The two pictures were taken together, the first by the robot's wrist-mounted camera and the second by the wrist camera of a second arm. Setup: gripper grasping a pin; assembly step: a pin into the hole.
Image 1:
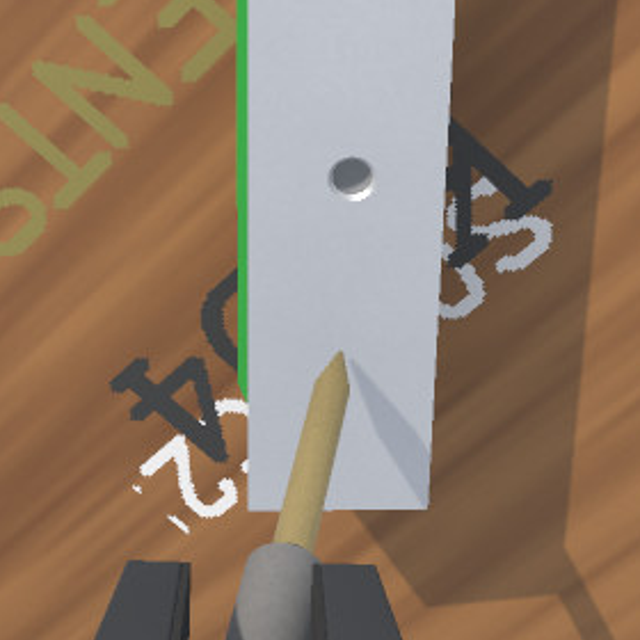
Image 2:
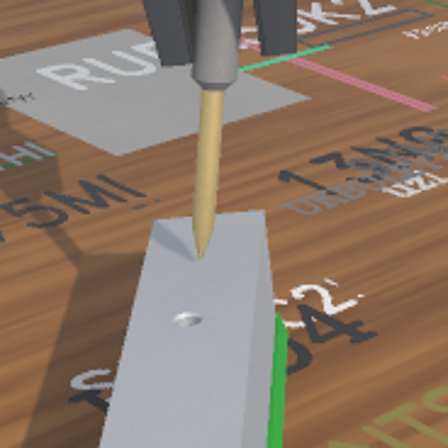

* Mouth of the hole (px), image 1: [352, 179]
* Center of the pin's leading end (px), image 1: [340, 352]
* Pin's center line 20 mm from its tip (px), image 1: [312, 467]
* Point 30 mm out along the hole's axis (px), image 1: [364, 315]
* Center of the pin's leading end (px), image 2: [200, 259]
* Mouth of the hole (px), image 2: [187, 319]
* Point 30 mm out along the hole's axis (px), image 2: [165, 167]
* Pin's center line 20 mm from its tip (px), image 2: [208, 159]
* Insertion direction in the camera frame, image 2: [0.14, 0.84, 0.53]
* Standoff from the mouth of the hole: 1.3 mm
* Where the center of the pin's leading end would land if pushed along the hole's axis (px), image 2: [201, 265]
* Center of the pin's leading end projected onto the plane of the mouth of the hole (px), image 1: [340, 346]
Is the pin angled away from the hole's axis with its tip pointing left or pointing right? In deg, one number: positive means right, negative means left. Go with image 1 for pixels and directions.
11
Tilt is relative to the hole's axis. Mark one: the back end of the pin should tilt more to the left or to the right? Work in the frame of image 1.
right
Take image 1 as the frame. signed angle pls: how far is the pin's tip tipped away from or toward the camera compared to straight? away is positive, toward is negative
-6°
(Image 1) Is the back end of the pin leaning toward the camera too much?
No
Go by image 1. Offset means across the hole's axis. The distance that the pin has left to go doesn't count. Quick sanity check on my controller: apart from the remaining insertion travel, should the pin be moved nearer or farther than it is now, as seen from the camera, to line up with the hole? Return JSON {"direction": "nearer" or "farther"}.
{"direction": "nearer"}
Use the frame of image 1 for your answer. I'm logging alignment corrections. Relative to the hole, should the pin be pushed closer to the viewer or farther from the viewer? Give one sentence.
It should be pushed closer to the viewer.
